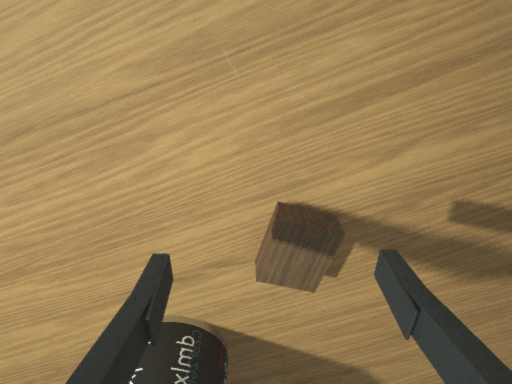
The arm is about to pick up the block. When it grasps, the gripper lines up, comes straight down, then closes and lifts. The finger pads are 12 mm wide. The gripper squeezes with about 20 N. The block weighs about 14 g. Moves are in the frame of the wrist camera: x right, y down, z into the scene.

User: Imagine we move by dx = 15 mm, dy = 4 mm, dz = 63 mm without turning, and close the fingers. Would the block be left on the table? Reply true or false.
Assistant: false
